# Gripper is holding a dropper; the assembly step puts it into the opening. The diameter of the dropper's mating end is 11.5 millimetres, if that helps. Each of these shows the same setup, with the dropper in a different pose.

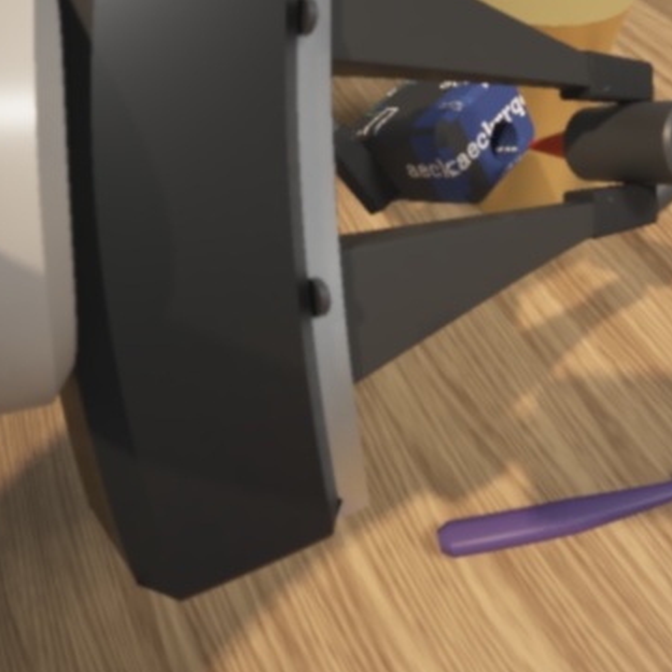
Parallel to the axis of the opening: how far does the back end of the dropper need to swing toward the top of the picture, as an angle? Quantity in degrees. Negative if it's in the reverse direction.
0
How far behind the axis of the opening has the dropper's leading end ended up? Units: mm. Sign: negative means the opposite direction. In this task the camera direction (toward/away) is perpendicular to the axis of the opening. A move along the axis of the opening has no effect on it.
-0.4
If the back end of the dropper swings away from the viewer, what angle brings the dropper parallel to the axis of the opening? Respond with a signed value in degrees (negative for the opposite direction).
+15

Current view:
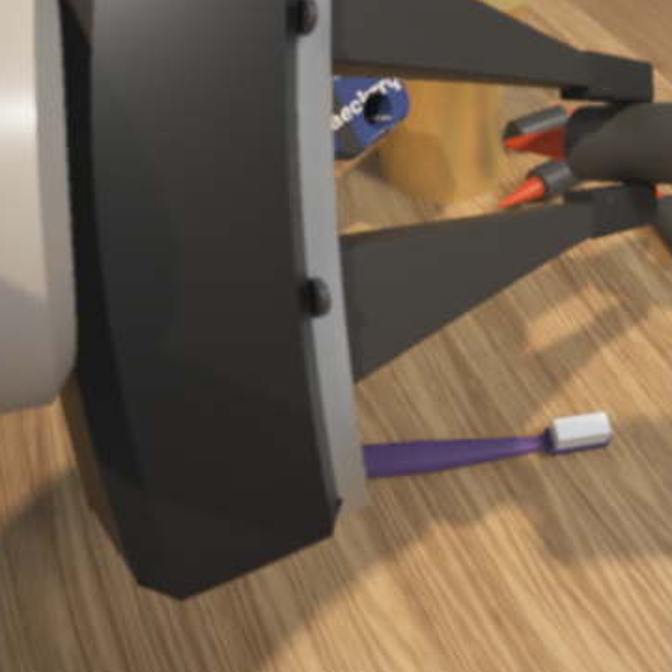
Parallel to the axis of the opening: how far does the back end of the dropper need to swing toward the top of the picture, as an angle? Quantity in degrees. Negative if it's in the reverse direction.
-1
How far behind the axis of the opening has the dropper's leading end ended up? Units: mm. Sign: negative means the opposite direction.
-5.0
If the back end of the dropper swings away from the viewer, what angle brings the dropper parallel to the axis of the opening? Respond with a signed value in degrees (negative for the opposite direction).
+2

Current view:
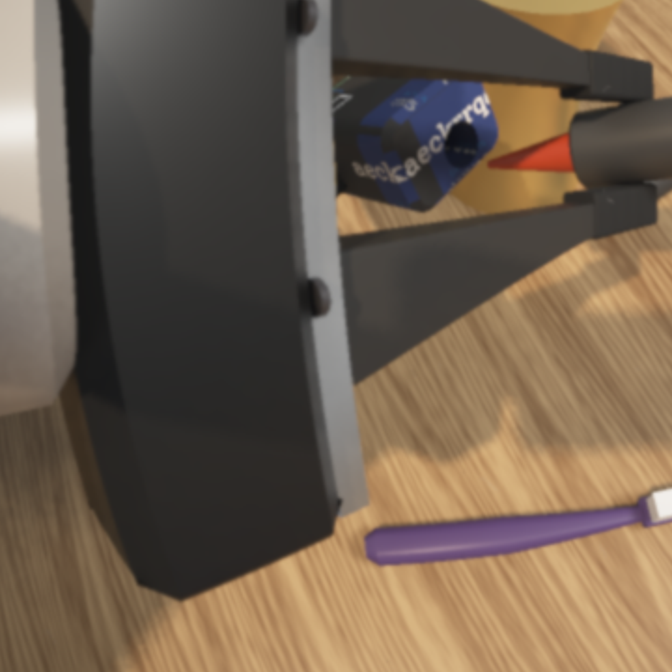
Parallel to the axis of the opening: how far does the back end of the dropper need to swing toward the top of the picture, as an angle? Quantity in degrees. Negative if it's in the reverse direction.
-15
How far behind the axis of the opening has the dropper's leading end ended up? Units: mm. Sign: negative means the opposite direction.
-0.3
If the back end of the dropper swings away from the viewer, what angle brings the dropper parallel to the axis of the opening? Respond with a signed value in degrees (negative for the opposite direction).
-16
